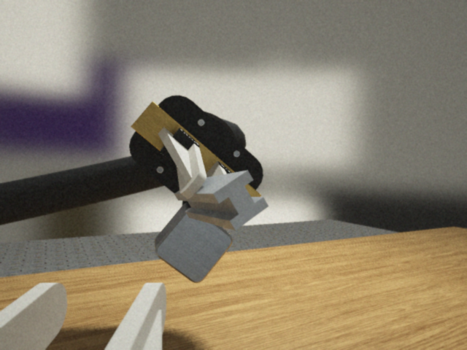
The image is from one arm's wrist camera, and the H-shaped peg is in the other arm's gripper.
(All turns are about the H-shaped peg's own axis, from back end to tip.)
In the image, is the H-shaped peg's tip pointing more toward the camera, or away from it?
toward
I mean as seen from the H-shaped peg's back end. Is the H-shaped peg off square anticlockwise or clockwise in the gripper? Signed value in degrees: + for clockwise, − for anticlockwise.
-19
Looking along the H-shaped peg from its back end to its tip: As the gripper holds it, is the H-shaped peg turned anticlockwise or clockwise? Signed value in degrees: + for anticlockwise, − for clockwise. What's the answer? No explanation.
19
